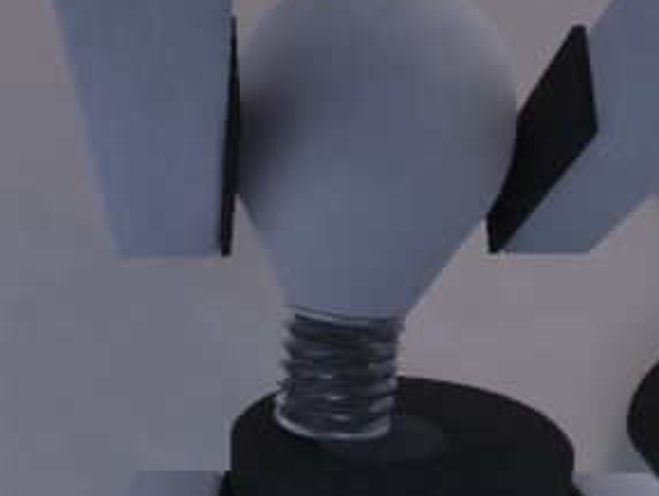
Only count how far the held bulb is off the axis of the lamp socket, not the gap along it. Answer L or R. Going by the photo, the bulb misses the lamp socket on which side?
L

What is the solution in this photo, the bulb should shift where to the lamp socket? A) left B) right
B

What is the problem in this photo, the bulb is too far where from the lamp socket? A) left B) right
A

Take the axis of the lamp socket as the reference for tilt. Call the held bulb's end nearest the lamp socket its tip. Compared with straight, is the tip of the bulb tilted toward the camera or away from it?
The tip is tilted 4° toward the camera.

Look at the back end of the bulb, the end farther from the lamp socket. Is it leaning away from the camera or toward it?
Away

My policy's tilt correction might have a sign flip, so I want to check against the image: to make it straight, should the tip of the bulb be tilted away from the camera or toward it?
The tip should be tilted away from the camera.

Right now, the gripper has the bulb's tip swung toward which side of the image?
Left

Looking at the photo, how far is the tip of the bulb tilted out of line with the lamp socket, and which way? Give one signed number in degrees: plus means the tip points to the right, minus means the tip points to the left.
-5°

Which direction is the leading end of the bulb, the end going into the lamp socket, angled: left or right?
left
